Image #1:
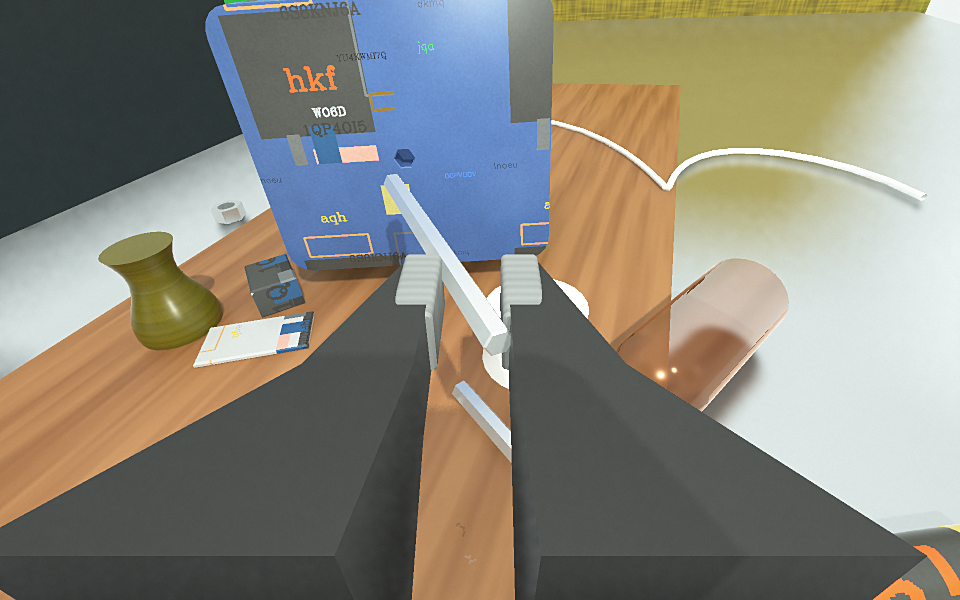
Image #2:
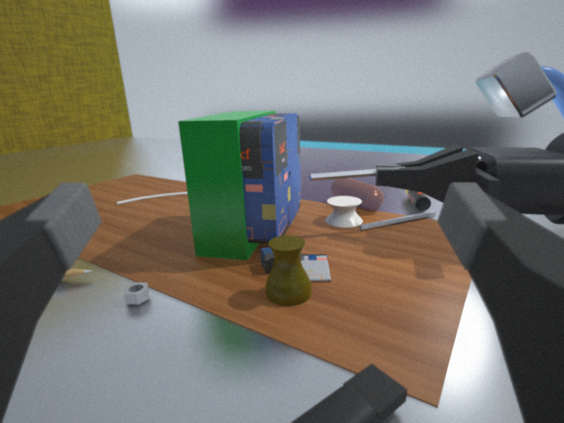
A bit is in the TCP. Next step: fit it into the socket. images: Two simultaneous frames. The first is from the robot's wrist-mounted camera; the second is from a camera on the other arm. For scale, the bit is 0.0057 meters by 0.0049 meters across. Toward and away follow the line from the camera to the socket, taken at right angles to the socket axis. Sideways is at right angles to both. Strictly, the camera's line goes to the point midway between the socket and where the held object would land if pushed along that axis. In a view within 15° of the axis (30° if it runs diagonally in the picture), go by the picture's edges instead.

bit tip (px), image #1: (392,182)
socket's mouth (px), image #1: (404,158)
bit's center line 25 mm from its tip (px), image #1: (415,216)
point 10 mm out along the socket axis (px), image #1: (400,170)
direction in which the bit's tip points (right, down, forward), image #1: [-0.39, -0.53, 0.76]
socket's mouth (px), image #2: (289,175)
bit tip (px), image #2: (310,177)
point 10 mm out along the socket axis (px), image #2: (302,175)
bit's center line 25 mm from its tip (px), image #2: (341,175)
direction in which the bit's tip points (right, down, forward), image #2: [-0.99, 0.09, -0.13]
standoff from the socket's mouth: 16.0 mm
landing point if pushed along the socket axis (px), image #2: (289,177)
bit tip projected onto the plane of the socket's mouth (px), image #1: (400,162)
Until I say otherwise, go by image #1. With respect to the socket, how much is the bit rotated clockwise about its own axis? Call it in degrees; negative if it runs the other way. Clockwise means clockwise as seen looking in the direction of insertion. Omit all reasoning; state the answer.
+3
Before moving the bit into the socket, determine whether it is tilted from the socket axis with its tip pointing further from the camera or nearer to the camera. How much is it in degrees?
11° further
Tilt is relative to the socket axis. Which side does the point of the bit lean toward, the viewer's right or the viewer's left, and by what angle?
The viewer's left, 19°
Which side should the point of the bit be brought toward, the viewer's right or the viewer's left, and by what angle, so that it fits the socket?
The viewer's right, 19°
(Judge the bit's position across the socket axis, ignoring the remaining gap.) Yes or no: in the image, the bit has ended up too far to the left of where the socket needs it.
Yes
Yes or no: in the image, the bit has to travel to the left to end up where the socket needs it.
No
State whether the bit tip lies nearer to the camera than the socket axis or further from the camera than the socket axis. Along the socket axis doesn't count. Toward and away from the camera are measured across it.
further
